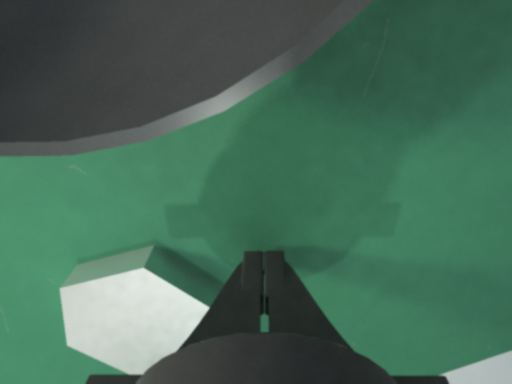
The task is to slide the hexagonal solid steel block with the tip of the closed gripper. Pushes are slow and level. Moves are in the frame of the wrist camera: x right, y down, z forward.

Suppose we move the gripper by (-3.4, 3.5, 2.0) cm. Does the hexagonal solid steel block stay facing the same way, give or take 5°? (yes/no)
no

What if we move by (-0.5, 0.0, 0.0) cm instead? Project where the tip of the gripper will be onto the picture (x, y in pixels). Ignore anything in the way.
(253, 258)

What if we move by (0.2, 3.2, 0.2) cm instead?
(268, 328)

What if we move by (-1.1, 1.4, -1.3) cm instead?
(237, 300)

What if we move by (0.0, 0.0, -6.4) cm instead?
(270, 317)
